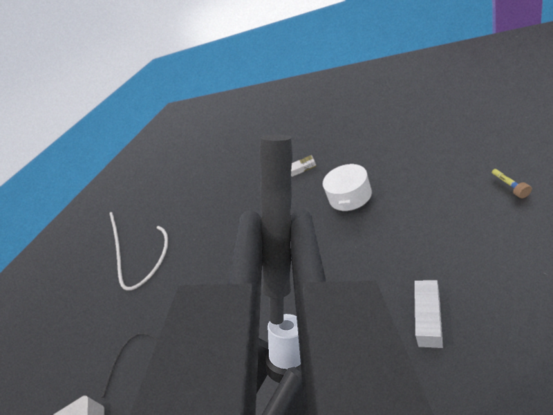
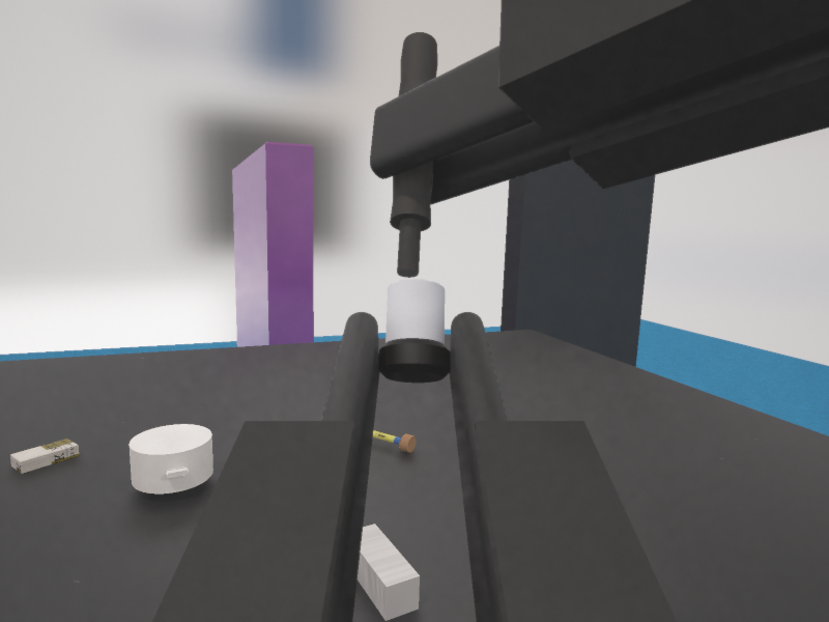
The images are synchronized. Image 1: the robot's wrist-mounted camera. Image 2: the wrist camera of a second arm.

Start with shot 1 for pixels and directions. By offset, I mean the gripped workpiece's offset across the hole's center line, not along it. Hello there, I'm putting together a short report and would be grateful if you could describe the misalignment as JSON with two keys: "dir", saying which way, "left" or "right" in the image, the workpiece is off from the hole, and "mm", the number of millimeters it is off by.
{"dir": "left", "mm": 4}
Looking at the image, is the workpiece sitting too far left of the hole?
Yes
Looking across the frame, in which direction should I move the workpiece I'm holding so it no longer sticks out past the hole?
To the right.
